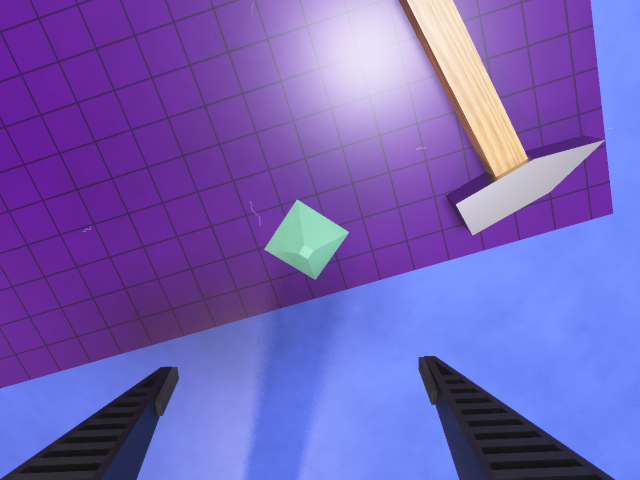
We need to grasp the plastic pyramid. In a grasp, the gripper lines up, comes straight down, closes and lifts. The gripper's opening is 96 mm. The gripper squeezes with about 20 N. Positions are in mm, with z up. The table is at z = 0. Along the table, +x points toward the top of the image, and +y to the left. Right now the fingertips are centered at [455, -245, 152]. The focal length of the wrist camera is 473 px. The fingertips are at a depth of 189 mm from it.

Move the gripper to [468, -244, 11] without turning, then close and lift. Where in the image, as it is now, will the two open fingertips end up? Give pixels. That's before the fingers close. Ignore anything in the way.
[232, 232] and [374, 226]

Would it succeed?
No.
